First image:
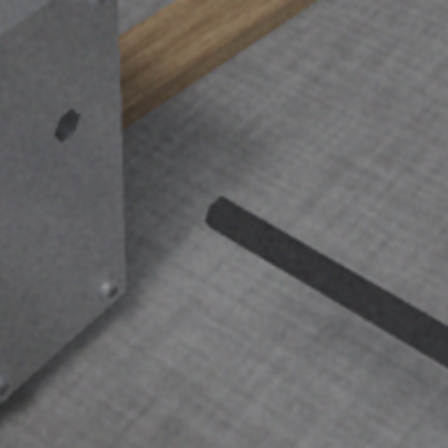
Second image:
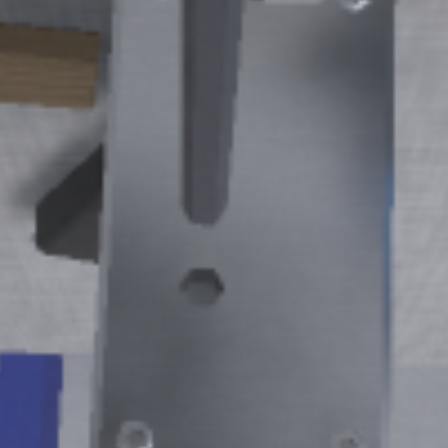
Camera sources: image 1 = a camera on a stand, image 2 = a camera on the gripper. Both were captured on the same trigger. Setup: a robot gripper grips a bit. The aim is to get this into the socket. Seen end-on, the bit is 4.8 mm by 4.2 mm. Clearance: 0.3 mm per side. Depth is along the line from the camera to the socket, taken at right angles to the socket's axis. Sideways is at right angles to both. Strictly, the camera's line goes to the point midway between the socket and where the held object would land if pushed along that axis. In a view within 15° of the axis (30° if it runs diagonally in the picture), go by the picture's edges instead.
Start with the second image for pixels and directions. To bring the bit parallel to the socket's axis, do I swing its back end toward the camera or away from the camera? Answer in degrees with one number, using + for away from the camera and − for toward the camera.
0
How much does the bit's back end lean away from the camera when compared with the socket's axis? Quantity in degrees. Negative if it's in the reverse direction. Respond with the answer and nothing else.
0
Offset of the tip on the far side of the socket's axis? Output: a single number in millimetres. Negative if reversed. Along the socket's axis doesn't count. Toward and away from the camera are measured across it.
0.2
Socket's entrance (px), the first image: (67, 124)
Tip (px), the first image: (214, 210)
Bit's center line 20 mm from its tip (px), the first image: (340, 284)
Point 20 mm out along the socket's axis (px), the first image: (178, 189)
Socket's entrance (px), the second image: (201, 287)
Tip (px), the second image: (203, 207)
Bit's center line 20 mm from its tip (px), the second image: (207, 127)
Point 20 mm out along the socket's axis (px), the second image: (204, 229)
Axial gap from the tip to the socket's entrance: 26.0 mm
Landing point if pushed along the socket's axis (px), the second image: (200, 285)
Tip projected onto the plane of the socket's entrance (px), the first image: (68, 125)
